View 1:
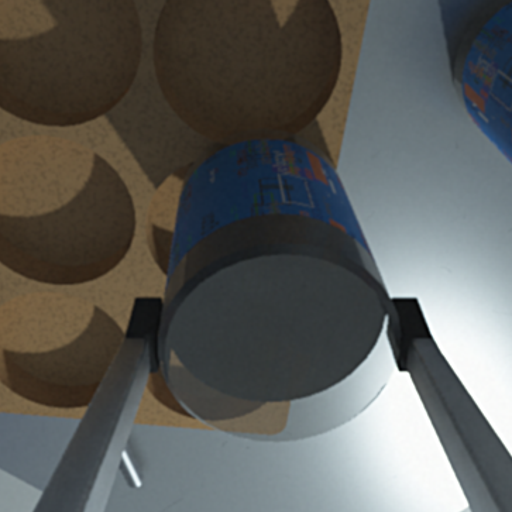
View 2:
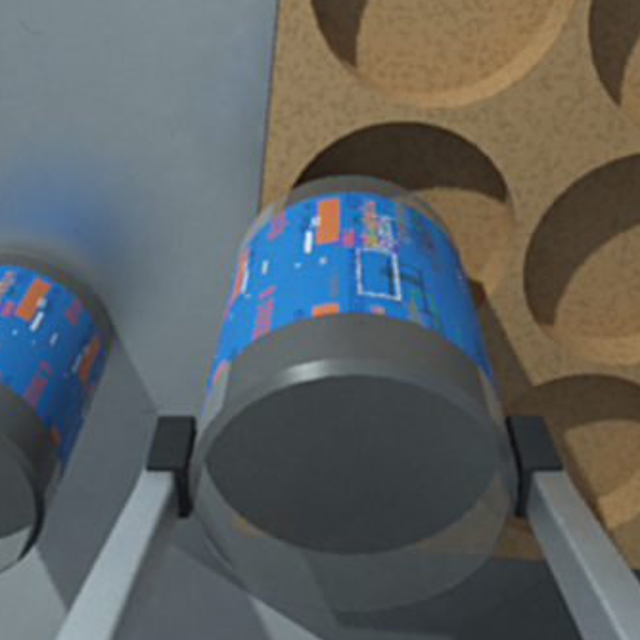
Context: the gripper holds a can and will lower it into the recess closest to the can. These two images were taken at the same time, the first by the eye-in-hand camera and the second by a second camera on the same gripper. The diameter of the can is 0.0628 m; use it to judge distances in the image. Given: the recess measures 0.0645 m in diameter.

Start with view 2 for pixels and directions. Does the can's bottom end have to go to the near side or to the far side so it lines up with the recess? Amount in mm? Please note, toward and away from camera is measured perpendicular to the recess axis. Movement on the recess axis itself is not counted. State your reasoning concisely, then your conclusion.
View 2: leading end at (348, 280), recess at (397, 238)
View 1: leading end at (261, 206), recess at (227, 232)
Let g be the gap along the axis, d the offset away from view 2's camera, and s the offset to the right in view 2
s ≈ -15.0 mm
In view 2 it looks 8.2 mm out along the axis: 0.39 g + 0.92 d + 0.07 s = 8.2
In view 1 it looks -10.6 mm out along the axis: 0.47 g - 0.86 d + 0.2 s = -10.6
Solving: g = 1.3 mm, d = 9.5 mm
Answer: Near side, 9.5 mm
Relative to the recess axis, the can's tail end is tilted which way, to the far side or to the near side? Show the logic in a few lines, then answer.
If it were straight, the can would be seen about 25° from end-on
It's seen about 27° from end-on
Its tail end leans 27 - 25 = 2° to the far side, so its leading end points to the near side
Answer: Far side
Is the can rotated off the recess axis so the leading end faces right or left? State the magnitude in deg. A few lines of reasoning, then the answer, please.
Leading end at (348, 280)
50 mm back along its center line: (349, 378)
If it were straight, that would be at (356, 372)
The difference has a component of 7.7 px left
At about 4.34 px/mm, that's 7.7 / 4.34 = 1.8 mm
Its tail end leans asin(1.8 / 50) = 2° that way, so its leading end points right
Answer: Right, 2 deg
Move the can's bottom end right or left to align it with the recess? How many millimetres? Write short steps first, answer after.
Leading end at (348, 280), recess at (397, 238)
Gap along the axis ≈ 1.5 mm
Pushed straight in, it lands at (348, 278)
Its miss has a component of 54.6 px left
Scale that way ≈ 3.63 px/mm
Offset = 54.6 / 3.63 = 15.0 mm
Answer: Right, 15.0 mm
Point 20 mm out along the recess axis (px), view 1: (226, 258)
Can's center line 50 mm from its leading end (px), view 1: (269, 271)
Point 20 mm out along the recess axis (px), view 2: (403, 268)
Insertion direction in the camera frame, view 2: [0.00, -0.50, 0.87]
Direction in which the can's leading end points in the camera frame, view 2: [0.03, -0.53, 0.85]
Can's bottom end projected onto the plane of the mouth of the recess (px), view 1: (261, 205)
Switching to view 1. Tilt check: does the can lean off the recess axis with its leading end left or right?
Left
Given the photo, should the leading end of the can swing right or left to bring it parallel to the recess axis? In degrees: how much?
Right, 2 deg
